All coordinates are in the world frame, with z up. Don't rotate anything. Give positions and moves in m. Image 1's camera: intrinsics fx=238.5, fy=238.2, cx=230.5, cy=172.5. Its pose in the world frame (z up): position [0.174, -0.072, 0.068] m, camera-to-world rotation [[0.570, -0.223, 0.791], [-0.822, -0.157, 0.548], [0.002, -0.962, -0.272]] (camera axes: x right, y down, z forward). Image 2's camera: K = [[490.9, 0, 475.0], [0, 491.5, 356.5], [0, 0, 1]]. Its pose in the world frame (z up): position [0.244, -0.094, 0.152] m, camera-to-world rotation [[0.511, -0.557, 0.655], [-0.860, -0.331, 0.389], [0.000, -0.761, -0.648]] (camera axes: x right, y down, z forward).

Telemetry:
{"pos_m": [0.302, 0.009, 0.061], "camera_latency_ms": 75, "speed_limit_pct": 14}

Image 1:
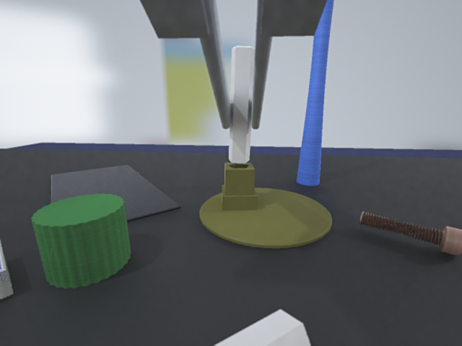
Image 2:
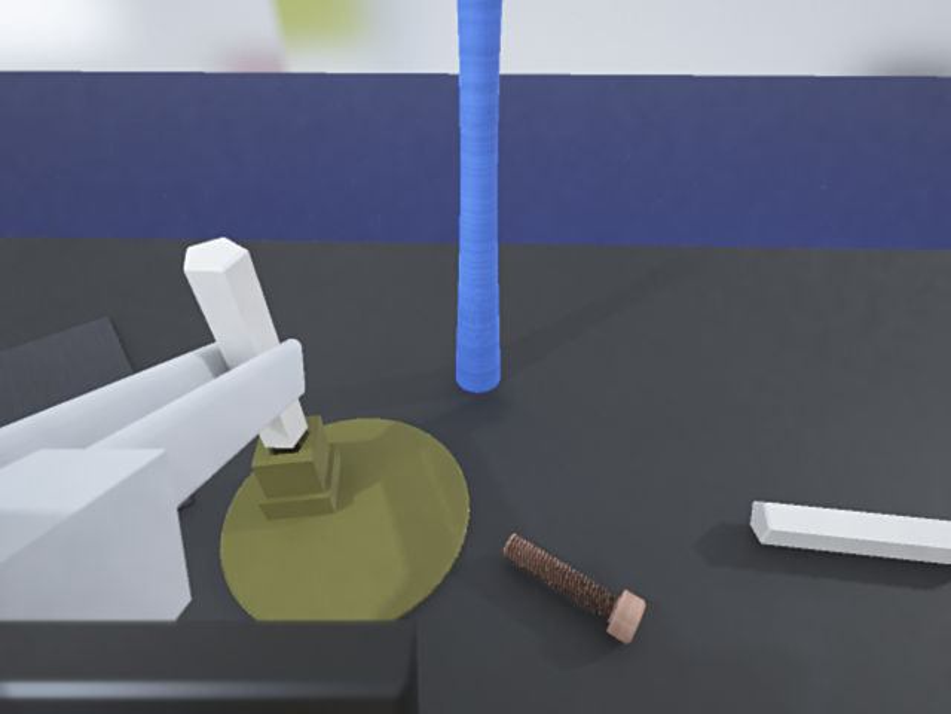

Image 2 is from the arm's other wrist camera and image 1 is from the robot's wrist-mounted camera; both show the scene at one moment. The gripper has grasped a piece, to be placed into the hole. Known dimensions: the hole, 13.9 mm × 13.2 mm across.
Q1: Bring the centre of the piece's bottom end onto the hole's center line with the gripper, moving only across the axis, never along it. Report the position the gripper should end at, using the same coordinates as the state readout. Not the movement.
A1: [0.302, 0.009, 0.061]
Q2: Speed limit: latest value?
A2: 14%
